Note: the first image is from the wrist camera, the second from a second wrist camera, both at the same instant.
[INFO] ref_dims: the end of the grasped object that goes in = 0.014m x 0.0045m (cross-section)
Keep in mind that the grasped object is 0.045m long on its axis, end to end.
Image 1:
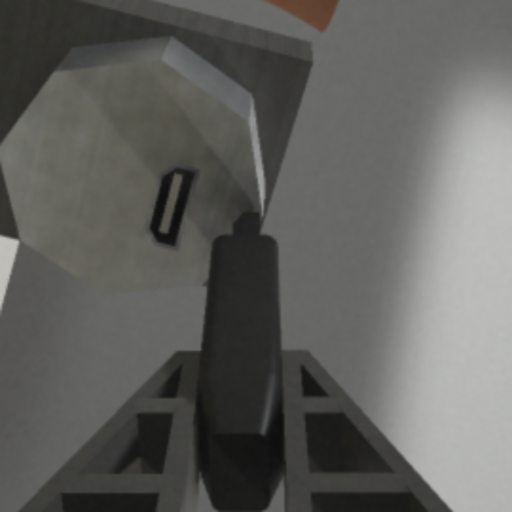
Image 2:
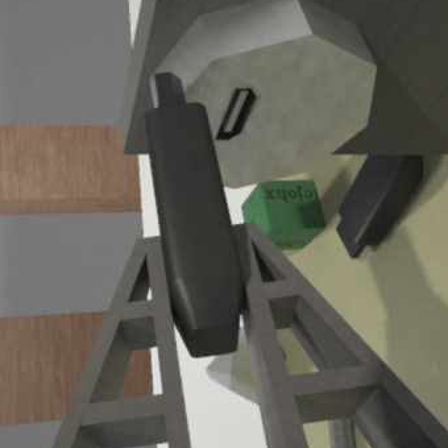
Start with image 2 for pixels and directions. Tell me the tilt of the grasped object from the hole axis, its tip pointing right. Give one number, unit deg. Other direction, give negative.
1

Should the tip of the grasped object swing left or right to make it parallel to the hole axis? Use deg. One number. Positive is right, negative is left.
-1

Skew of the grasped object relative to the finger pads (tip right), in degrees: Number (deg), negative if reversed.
0

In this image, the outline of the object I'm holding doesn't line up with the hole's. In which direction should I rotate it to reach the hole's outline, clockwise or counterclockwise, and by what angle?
Clockwise, 16°.

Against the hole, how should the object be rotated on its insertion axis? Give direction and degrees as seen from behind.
Clockwise 16°

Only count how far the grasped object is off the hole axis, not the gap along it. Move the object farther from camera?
Yes

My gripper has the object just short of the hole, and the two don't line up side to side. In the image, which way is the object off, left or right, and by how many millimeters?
Left, 11 mm

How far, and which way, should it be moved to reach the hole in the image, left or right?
11 mm right
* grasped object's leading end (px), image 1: (246,248)
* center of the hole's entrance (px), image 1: (170,206)
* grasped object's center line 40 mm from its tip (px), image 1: (240,437)
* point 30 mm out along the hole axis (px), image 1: (139,325)
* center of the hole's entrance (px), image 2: (236,115)
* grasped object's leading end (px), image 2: (170,99)
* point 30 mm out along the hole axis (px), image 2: (277,253)
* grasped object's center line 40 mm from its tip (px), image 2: (207,306)
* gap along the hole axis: 0 mm
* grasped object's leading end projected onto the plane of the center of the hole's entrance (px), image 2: (169,98)
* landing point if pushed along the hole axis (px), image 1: (246,247)

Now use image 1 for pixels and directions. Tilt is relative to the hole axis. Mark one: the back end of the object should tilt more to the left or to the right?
left

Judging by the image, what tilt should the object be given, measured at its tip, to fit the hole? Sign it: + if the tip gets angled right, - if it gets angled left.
2°

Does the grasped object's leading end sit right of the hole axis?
yes
